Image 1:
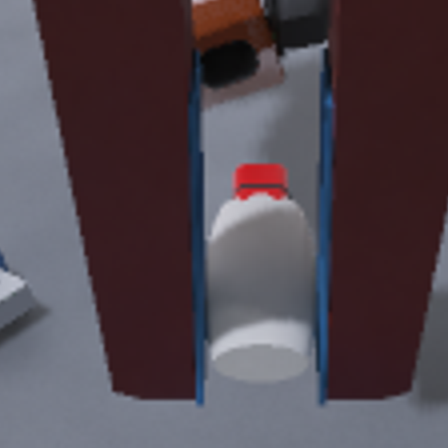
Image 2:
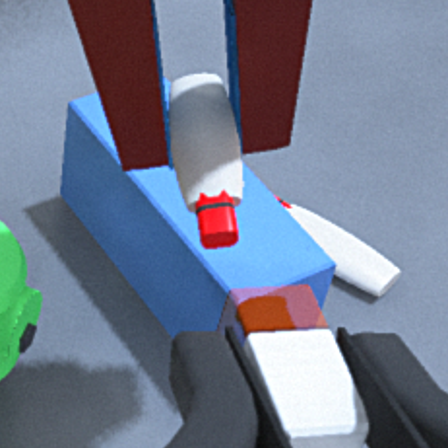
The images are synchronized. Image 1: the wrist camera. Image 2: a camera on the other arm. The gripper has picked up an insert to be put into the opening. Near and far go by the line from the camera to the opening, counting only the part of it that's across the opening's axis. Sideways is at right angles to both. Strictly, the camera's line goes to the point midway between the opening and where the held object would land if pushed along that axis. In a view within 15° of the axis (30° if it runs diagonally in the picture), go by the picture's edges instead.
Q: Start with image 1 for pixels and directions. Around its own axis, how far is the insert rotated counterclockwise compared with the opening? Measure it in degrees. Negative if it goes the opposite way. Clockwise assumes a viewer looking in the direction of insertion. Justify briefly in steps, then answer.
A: Across its tip, its midline runs from (233, 179) to (288, 179)
Matched to the opening, that would run from (234, 186) to (287, 172)
So it's rolled about 17° clockwise
Answer: -17
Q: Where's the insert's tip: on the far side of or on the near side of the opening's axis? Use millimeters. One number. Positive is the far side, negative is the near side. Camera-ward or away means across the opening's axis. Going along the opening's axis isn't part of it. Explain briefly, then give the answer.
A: Image 1: tip at (261, 179), opening at (227, 64)
Image 2: tip at (219, 240), opening at (260, 309)
Let g be the gap along the axis, d the offset away from image 1's camera, and s the offset to the right in image 1
s ≈ -0.1 mm
In image 1 it looks 11.7 mm out along the axis: 0.48 g + 0.87 d = 11.7
In image 2 it looks 11.2 mm out along the axis: 0.77 g - 0.57 d + 0.29 s = 11.2
Solving: g = 17.4 mm, d = 3.8 mm
Answer: +3.8
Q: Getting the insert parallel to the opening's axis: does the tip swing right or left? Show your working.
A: Tip at (261, 179)
30 mm back along its center line: (261, 349)
If it were straight, that would be at (317, 366)
The difference has a component of 49.0 px left
At about 11.96 px/mm, that's 49.0 / 11.96 = 4.1 mm
Its tail end leans asin(4.1 / 30) = 8° that way, so its tip points right
Answer: left
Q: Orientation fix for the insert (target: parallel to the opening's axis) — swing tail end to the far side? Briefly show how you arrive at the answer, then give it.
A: If it were straight, the insert would be seen about 33° from end-on
It's seen about 28° from end-on
Its tail end leans 33 - 28 = 5° to the near side, so its tip points to the far side
Answer: yes
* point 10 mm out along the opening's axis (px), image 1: (241, 110)
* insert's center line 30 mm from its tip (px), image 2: (196, 92)
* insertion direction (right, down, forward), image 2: [0.15, 0.74, -0.65]
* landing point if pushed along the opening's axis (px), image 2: (255, 329)
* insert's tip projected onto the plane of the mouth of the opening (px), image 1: (235, 94)
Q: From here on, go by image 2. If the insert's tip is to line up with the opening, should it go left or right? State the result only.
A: right
